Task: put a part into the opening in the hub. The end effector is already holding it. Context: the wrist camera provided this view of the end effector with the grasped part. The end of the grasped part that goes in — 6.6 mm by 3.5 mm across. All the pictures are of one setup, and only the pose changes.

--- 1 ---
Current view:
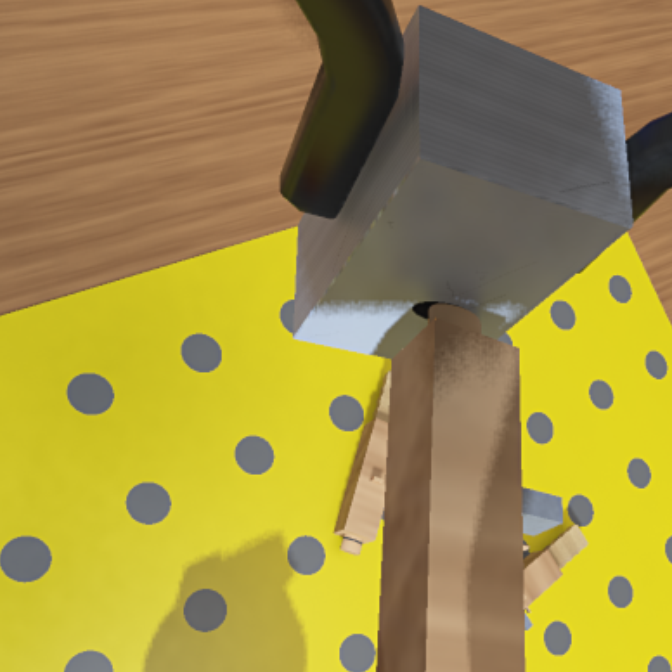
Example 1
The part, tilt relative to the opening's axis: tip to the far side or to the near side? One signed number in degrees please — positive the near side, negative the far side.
-5
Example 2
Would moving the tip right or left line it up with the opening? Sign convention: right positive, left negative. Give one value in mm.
-1.3
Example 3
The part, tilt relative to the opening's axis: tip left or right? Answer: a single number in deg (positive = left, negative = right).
-2
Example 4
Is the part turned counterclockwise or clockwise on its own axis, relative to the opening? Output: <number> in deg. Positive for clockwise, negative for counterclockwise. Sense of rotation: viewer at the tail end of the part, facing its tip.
+4
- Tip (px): (455, 315)
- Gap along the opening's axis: 0.4 mm

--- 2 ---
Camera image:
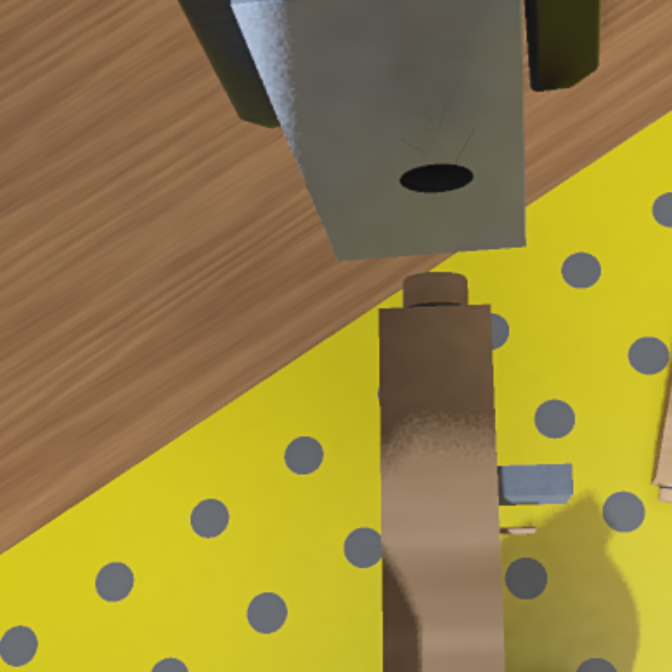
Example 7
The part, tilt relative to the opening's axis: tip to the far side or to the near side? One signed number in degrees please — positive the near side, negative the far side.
+6
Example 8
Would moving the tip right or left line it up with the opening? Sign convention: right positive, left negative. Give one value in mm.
+0.3
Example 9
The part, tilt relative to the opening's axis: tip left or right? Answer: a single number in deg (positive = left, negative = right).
+1
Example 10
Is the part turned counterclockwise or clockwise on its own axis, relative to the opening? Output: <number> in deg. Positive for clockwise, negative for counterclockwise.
+5
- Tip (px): (435, 279)
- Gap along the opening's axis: 9.7 mm

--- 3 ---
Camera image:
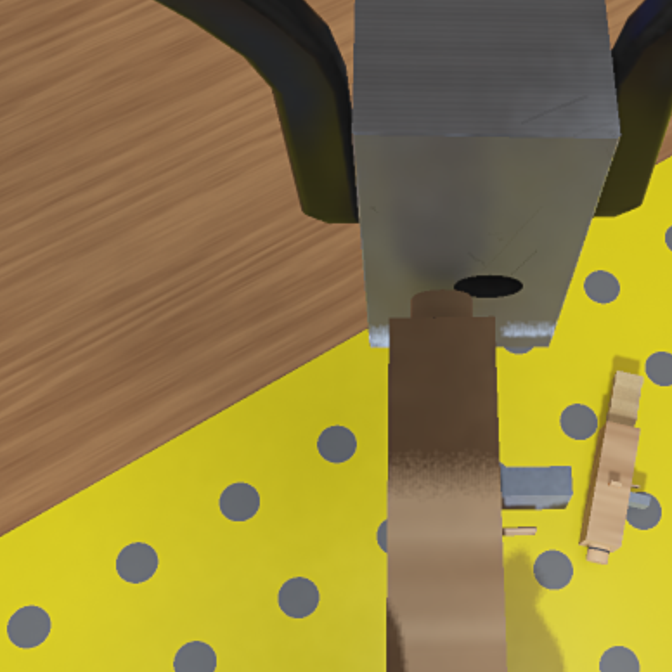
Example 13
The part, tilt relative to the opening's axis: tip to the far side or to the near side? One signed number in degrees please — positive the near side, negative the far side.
+2
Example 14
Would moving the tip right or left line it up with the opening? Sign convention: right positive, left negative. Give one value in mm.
+5.1
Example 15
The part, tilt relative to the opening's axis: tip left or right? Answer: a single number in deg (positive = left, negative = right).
-1
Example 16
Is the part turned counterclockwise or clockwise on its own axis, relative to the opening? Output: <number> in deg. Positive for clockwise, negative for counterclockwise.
-3
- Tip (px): (441, 297)
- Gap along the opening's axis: 1.6 mm

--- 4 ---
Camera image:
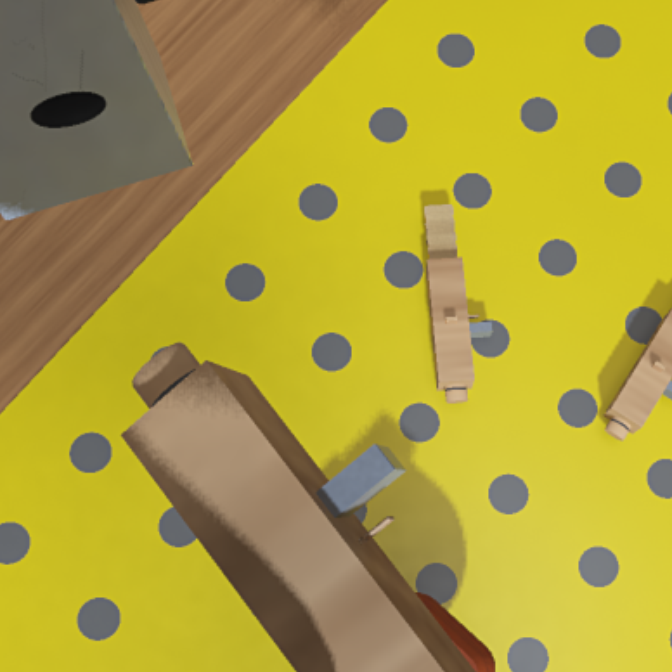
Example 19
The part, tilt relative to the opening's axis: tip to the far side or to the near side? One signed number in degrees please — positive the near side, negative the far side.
0
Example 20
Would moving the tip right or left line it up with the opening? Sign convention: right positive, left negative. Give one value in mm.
-1.7
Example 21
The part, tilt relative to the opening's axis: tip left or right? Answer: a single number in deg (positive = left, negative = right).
+20
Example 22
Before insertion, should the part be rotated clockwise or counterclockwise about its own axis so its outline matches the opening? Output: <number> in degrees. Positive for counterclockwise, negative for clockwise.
-14
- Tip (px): (157, 363)
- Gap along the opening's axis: 27.9 mm
